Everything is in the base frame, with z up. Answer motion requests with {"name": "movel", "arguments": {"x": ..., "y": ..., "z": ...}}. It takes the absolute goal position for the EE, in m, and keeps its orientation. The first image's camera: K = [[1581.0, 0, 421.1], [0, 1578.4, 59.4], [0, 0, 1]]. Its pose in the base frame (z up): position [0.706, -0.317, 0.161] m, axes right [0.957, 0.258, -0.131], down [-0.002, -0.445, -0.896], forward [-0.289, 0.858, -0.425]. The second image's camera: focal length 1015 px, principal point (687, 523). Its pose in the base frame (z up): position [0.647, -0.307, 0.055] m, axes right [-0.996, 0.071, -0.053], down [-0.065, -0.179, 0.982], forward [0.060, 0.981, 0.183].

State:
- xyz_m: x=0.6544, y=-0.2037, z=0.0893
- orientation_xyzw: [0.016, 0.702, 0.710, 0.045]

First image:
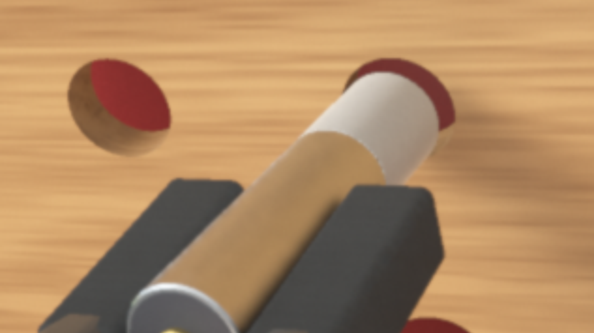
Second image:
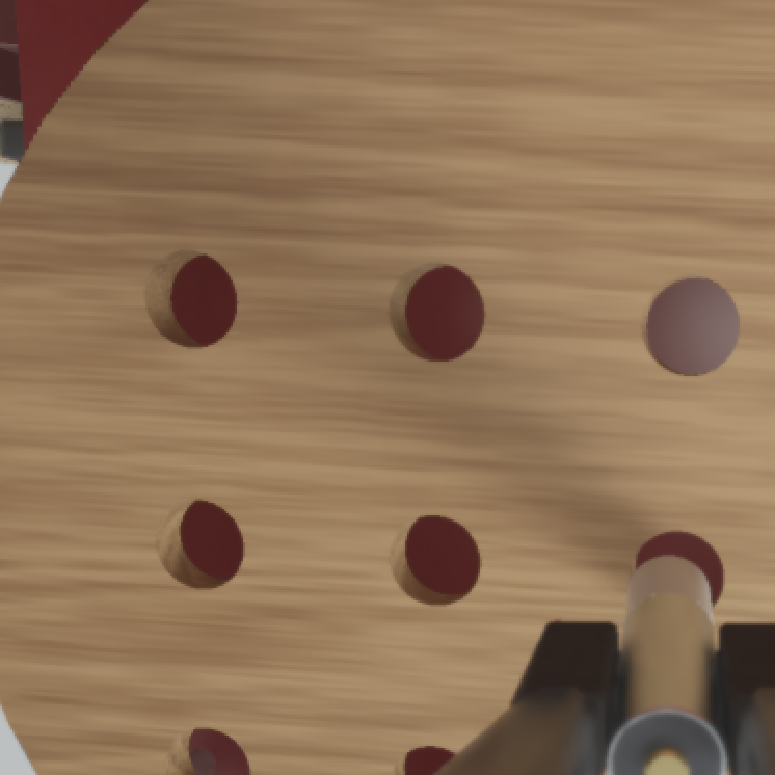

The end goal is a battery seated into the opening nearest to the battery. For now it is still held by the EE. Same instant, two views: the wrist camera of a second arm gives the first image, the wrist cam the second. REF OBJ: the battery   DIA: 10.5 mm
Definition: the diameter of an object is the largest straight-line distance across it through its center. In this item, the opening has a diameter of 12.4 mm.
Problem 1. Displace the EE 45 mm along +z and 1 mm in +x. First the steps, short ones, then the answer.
Now at x=0.6544, y=-0.2037, z=0.0893
Move by x=0.0010, y=0.0000, z=0.0450
x: 0.6544 + 0.0010 = 0.6554
y: -0.2037 + 0.0000 = -0.2037
z: 0.0893 + 0.0450 = 0.1343
=> {"name": "movel", "arguments": {"x": 0.6554, "y": -0.2037, "z": 0.1343}}
